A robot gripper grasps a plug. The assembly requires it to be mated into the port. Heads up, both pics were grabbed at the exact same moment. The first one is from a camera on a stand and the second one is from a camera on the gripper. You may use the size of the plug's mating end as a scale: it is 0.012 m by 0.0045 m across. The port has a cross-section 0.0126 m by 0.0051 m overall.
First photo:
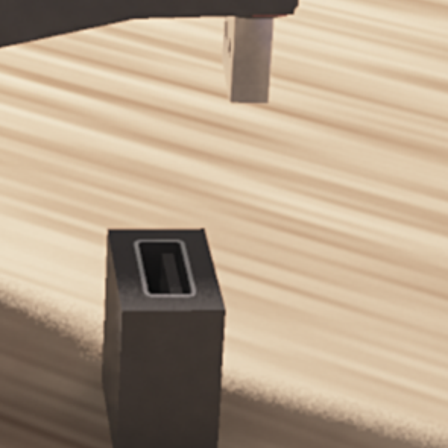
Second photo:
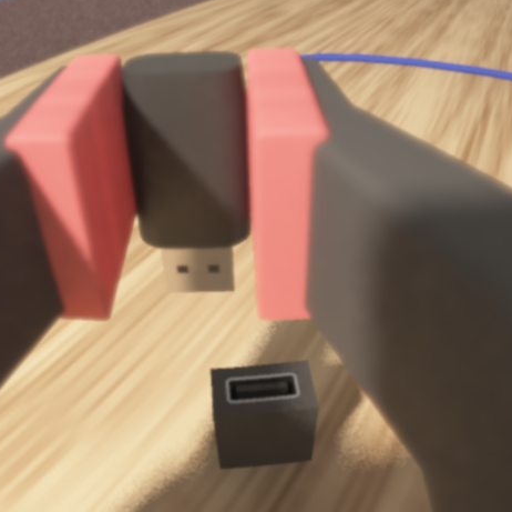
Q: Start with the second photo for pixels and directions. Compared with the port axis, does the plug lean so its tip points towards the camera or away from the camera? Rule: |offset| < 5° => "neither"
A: neither
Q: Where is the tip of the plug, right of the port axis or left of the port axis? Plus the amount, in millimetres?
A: 10 mm left
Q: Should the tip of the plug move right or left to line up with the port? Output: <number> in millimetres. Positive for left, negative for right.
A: -10
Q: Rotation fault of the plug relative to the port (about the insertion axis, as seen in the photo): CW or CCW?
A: CW
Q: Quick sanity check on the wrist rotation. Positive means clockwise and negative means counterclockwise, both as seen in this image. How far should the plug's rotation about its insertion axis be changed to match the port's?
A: -3.4°
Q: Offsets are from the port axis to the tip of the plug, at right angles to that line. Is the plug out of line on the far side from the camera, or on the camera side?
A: On the far side from the camera, 10 mm.
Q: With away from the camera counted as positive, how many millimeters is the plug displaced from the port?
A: 10 mm
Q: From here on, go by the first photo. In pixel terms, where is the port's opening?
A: (164, 268)
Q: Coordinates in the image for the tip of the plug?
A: (244, 82)
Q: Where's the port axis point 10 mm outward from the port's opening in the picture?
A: (168, 193)
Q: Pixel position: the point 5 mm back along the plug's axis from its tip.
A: (247, 44)
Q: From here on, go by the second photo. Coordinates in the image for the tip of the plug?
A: (201, 284)
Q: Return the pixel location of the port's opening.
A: (262, 388)
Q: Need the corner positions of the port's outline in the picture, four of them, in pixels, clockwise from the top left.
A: (228, 380), (293, 374), (297, 395), (229, 401)
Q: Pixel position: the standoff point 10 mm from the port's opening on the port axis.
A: (261, 355)
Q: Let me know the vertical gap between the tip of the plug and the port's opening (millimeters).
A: 20
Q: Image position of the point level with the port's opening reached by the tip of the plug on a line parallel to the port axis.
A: (209, 354)
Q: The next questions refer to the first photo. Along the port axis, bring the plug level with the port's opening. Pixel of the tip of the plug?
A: (236, 227)
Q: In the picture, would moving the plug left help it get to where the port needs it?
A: Yes
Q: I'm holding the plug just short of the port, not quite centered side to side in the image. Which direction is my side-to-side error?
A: Rightward.
